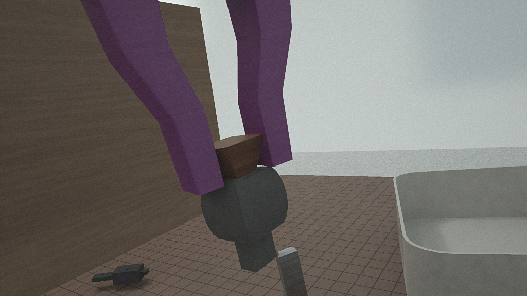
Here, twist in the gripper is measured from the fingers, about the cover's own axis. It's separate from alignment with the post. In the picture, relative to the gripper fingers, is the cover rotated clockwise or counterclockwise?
It's rotated counterclockwise.
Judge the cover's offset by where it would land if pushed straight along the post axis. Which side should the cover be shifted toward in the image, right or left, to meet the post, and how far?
Right, 11.6 mm
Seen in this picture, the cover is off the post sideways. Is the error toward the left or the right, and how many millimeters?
Toward the left, 11.6 mm
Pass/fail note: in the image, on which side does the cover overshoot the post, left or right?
Left
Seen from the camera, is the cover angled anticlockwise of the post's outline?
Yes
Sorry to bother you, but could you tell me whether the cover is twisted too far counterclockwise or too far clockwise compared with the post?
Counterclockwise
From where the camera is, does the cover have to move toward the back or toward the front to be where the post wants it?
back
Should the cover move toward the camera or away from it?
away
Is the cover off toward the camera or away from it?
toward
